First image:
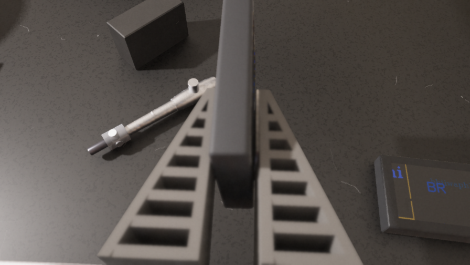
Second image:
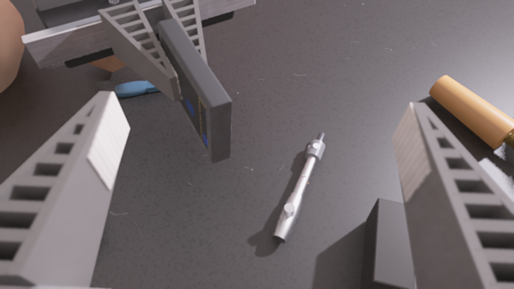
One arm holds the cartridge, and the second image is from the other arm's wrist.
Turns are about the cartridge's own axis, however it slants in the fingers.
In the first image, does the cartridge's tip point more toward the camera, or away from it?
away
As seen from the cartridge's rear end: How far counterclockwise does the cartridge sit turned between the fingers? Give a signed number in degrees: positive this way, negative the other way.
5
